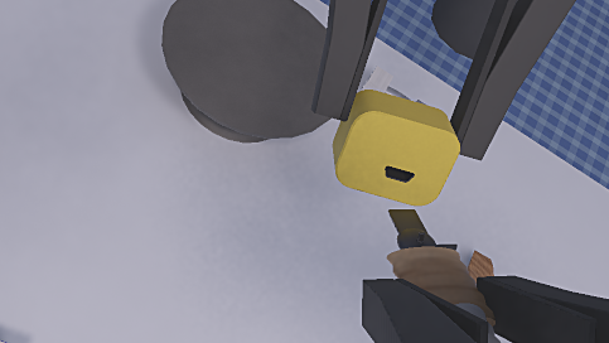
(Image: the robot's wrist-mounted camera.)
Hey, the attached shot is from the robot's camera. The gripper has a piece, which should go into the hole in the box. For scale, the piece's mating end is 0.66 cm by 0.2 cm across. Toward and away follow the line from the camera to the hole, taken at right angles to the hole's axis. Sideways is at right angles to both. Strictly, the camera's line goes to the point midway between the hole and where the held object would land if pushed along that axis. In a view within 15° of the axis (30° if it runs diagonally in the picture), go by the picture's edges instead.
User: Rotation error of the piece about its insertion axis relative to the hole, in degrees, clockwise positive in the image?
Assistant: -14
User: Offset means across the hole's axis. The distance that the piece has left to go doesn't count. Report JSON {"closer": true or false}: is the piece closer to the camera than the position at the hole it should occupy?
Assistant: {"closer": false}
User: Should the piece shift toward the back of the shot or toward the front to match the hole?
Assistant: Toward the front
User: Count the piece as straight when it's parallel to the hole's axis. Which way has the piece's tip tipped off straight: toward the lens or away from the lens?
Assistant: Toward the lens, by 7°.
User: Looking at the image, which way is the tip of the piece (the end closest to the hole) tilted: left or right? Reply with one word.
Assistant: left
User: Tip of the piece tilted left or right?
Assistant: Left
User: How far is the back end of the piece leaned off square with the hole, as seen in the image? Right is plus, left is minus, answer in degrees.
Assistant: 7°
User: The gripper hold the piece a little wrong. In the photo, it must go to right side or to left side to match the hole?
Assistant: Right side
